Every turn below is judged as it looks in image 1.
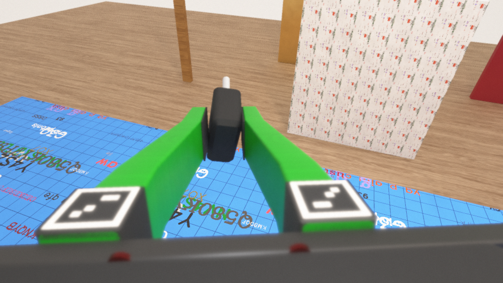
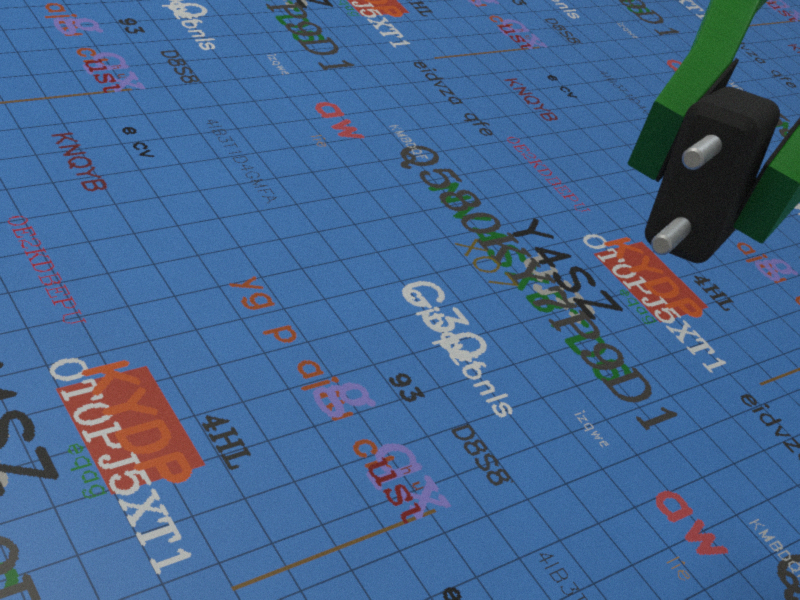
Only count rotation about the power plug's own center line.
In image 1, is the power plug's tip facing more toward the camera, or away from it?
away
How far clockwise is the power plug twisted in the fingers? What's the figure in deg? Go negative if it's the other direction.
10
